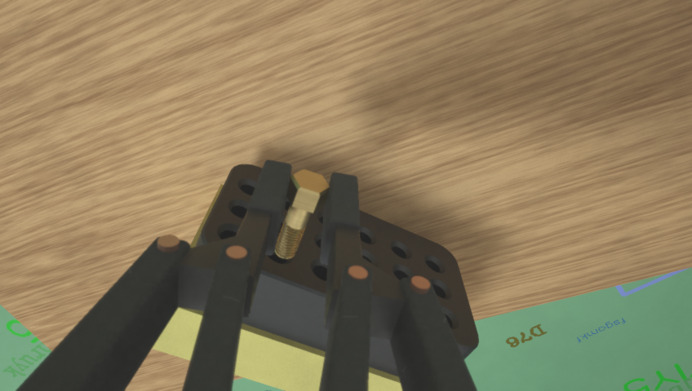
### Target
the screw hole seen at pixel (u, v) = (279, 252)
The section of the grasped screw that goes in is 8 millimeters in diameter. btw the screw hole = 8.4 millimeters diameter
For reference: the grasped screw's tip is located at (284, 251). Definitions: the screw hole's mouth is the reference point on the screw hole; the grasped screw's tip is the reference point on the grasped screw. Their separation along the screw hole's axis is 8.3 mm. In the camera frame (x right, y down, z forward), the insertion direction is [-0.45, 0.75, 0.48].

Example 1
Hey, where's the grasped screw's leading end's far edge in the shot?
(287, 245)
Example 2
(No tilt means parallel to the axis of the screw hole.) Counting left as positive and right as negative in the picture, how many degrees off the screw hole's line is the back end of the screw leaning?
6°
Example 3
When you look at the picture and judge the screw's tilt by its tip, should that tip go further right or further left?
The tip should go further left.
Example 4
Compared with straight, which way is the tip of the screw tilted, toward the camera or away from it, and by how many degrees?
Away from the camera, 4°
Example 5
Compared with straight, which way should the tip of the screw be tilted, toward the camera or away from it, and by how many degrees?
Toward the camera, 4°
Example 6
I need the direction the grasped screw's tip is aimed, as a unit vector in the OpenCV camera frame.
[-0.34, 0.76, 0.55]
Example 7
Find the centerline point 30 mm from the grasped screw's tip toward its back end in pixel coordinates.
(308, 188)
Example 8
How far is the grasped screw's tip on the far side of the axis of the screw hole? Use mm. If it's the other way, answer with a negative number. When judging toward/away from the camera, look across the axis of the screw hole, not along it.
-8
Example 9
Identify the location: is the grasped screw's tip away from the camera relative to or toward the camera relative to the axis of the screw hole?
Toward
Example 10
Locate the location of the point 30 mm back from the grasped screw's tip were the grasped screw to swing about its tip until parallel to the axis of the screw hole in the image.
(318, 189)
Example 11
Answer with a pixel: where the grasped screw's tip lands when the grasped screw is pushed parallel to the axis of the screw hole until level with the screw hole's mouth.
(276, 266)
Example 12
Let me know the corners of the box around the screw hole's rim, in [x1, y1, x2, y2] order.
[269, 245, 289, 260]
